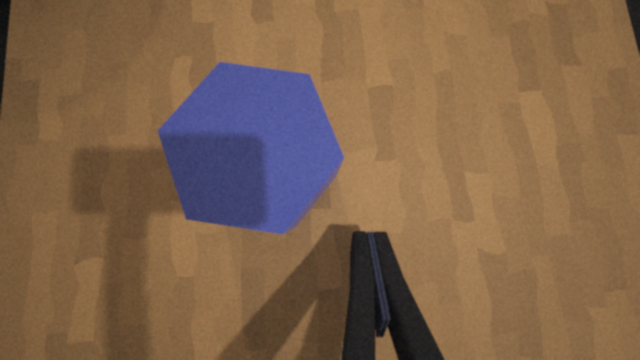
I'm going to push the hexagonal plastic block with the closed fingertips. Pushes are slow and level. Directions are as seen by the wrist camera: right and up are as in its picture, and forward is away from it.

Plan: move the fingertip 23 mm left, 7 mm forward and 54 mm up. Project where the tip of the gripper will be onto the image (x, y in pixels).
[311, 112]

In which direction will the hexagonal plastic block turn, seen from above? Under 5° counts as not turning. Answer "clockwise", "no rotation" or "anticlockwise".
anticlockwise

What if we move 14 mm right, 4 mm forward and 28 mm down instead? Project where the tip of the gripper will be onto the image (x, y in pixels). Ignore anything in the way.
[399, 305]

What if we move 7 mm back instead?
[371, 246]
